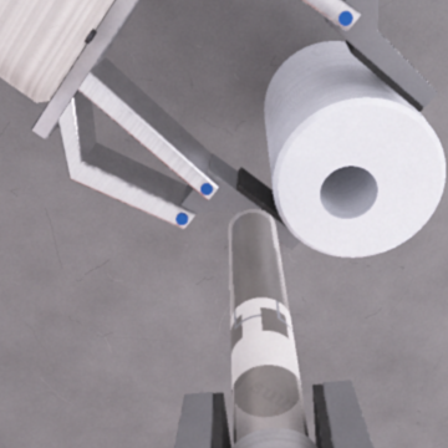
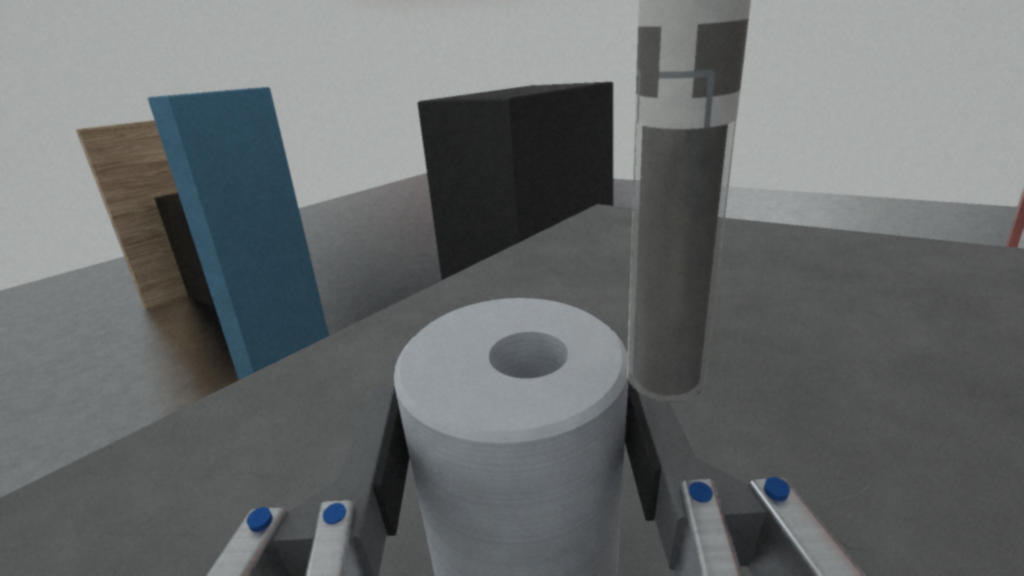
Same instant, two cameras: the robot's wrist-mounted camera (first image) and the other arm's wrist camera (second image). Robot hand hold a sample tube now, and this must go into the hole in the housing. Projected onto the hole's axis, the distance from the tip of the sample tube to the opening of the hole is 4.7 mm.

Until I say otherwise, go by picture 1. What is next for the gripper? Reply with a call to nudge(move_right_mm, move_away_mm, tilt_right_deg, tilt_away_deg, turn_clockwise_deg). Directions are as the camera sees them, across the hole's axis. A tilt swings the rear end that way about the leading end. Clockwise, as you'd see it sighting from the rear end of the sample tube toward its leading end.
nudge(34.1, -3.7, -1, 0, 0)
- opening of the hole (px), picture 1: x=348, y=193
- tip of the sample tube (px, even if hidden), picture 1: x=252, y=228
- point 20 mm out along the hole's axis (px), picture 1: x=358, y=220
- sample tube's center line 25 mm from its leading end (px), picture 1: x=255, y=266
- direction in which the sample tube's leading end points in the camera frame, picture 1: [-0.06, -0.51, 0.86]
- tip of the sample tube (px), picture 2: x=665, y=380
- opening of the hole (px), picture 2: x=528, y=353
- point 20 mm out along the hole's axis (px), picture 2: x=524, y=282
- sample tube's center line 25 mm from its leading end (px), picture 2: x=673, y=274
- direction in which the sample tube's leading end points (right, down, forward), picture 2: [0.07, 0.88, 0.46]
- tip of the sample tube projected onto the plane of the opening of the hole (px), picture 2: x=663, y=397
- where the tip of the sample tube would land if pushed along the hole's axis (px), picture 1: x=251, y=221
